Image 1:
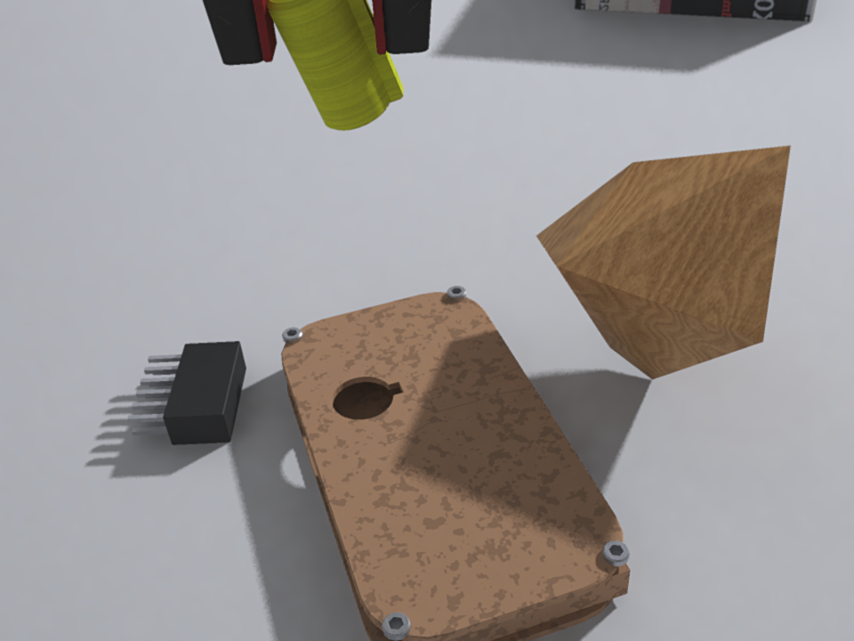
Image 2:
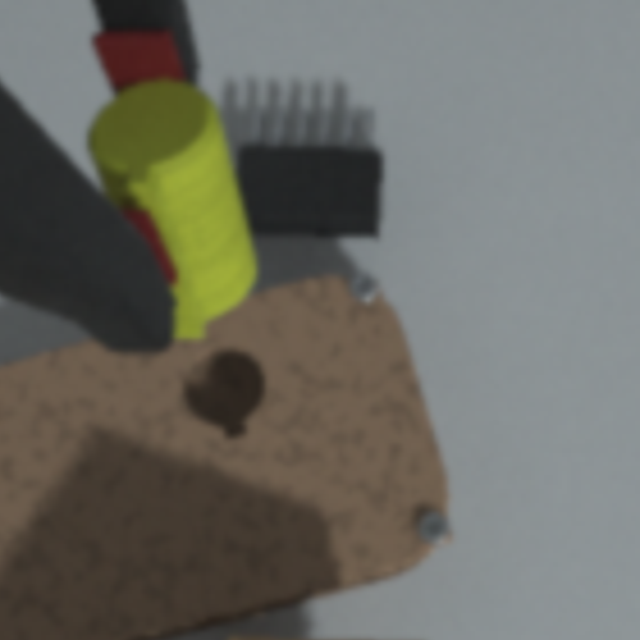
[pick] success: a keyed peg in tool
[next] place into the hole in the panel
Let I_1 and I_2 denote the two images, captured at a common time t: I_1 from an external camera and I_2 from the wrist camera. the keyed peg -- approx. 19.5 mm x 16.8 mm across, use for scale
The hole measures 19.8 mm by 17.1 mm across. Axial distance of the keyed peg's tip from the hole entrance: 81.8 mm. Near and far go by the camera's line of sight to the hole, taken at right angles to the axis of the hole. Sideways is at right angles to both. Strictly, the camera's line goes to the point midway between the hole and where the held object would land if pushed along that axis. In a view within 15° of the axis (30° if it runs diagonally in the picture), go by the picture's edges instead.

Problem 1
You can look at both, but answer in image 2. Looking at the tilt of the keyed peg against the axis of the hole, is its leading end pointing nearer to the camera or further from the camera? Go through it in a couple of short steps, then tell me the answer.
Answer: If it were straight, the keyed peg would be seen about 23° from end-on
It's seen about 40° from end-on
Its upper end leans 40 - 23 = 17° further from the camera, so its leading end points nearer to the camera
Final answer: Nearer
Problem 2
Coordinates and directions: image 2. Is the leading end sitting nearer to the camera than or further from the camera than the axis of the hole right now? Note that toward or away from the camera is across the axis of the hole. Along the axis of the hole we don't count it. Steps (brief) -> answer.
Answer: Image 2: leading end at [198, 277], hole at [223, 386]
Image 1: leading end at [359, 110], hole at [362, 397]
Let g be the gap along the axis, d the offset away from image 2's camera, and s the offset to the right in image 2
s ≈ 3.8 mm
In image 2 it looks 15.4 mm out along the axis: 0.31 g + 0.95 d - 0.02 s = 15.4
In image 1 it looks 64.4 mm out along the axis: 0.73 g - 0.24 d + 0.64 s = 64.4
Solving: g = 81.5 mm, d = -10.3 mm
Final answer: Nearer
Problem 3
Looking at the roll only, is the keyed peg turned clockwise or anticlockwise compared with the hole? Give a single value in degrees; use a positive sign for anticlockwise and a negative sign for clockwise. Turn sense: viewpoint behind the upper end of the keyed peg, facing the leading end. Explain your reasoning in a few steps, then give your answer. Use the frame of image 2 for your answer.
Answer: Across its leading end, its midline runs from [149, 278] to [249, 276]
Matched to the hole, that would run from [149, 290] to [248, 264]
So it's rolled about 17° clockwise
Final answer: -17
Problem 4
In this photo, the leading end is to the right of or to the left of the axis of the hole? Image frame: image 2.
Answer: Right
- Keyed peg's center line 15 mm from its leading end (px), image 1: [332, 53]
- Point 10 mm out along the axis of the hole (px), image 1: [358, 370]
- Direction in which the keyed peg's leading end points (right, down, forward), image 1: [0.34, 0.68, 0.65]
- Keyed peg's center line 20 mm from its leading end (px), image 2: [169, 184]
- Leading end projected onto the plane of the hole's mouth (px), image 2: [261, 422]
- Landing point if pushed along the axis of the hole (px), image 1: [389, 376]
